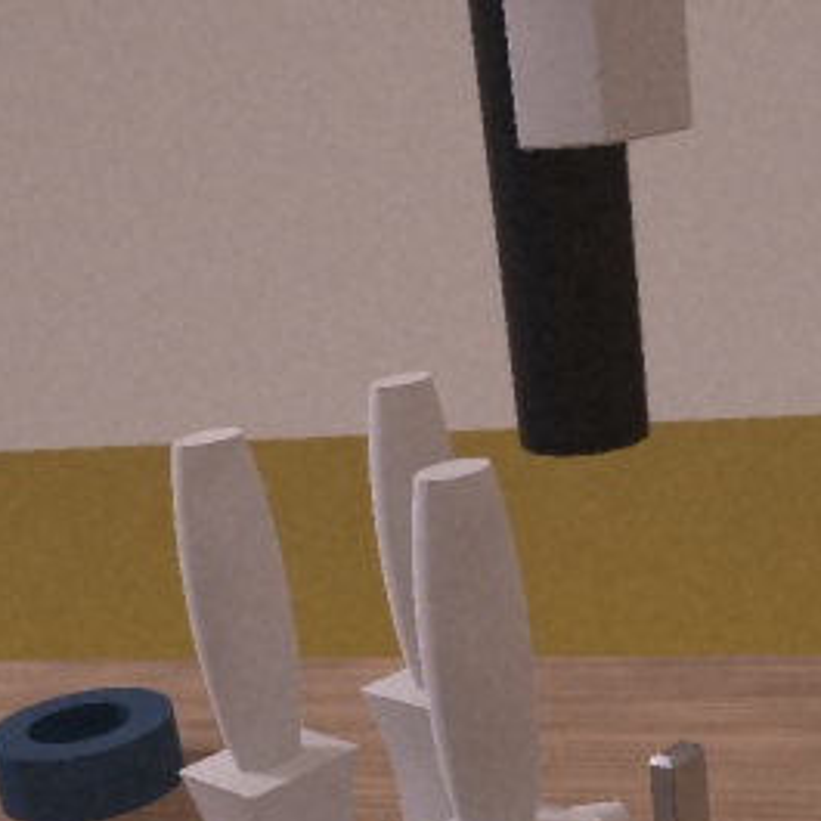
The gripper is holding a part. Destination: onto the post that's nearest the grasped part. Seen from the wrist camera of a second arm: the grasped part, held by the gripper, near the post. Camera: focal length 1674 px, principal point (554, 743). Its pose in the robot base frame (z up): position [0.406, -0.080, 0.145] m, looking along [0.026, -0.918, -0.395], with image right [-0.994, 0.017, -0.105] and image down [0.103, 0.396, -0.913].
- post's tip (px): (676, 748)
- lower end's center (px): (607, 139)
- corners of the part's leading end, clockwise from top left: (515, 150), (602, 133), (696, 127), (611, 145)
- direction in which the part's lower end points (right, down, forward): [0.11, 0.91, 0.40]
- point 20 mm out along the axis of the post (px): (659, 550)
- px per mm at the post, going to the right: 10.4
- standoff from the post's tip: 56.0 mm
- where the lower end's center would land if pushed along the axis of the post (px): (661, 759)
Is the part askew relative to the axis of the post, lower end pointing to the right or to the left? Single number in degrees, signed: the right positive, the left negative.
0
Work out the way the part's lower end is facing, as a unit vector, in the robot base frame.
[0.00, 0.00, -1.00]
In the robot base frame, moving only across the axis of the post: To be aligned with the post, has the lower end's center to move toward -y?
yes
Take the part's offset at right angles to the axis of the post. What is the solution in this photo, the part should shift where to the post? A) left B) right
B
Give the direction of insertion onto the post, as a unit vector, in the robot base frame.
[0.00, 0.00, -1.00]
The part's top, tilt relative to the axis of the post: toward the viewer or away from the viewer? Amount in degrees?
0°
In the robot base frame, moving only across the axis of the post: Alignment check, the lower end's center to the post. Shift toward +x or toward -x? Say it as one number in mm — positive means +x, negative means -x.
-1.6
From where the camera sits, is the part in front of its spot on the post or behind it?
in front
